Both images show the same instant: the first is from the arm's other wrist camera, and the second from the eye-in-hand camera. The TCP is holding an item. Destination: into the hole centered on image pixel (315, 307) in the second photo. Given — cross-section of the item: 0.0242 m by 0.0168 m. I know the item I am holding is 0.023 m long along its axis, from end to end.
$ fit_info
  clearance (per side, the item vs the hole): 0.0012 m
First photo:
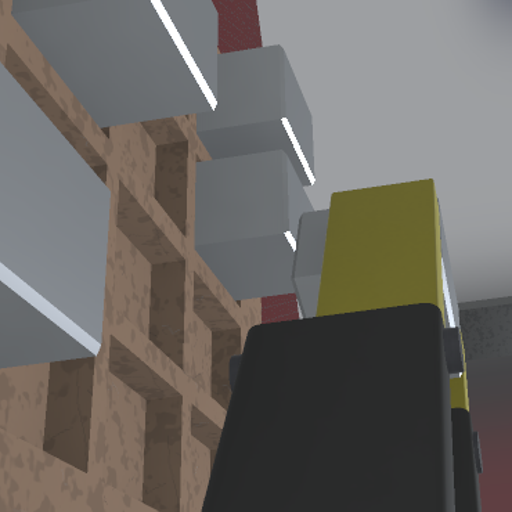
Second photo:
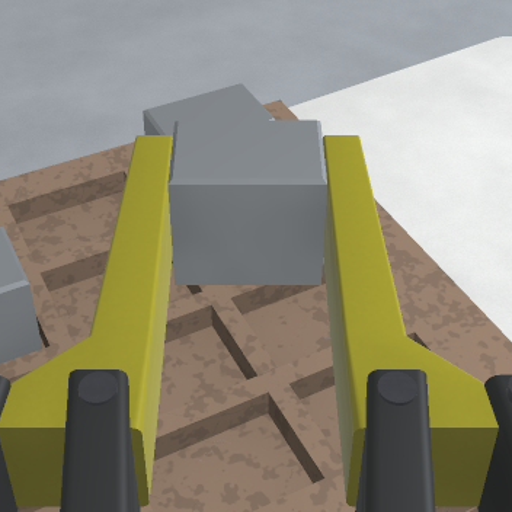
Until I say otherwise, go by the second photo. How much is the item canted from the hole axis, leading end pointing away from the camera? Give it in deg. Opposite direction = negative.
0
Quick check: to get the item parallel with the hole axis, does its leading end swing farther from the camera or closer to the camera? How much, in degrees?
0°
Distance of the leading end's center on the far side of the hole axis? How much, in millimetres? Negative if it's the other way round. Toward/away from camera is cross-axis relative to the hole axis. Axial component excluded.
-7.1
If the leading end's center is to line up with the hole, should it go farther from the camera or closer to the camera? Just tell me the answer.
farther
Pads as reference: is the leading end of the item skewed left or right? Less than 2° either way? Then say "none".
none
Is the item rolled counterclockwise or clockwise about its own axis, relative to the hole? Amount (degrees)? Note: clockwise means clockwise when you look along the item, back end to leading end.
27° clockwise
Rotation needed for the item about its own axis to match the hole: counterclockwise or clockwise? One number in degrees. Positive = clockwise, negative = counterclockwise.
-27
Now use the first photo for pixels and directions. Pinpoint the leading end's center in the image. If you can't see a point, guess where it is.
(312, 304)
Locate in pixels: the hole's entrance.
(218, 350)
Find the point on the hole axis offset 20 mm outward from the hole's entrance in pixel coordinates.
(330, 336)
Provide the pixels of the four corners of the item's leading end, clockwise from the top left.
(299, 219), (329, 325), (324, 388), (291, 279)
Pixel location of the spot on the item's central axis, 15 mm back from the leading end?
(404, 291)
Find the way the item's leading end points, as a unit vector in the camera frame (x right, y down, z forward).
[-0.99, 0.14, 0.10]
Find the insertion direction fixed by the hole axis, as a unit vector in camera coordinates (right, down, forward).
[-0.99, 0.13, 0.10]
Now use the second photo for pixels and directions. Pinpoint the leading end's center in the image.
(248, 253)
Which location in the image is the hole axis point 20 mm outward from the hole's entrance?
(320, 229)
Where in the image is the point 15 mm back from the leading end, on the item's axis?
(247, 185)
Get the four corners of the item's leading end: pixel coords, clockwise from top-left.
(184, 223), (311, 223), (316, 284), (179, 285)
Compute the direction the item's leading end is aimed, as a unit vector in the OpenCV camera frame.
[0.00, 0.80, 0.60]
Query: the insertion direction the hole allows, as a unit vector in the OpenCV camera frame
[0.00, 0.79, 0.61]
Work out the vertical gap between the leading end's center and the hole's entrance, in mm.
20.2
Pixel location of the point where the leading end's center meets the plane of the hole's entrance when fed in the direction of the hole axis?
(247, 333)
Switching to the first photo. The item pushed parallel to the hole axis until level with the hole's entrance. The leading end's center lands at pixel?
(190, 320)
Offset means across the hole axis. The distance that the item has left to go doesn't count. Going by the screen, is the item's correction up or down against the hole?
The correction is down on the screen.
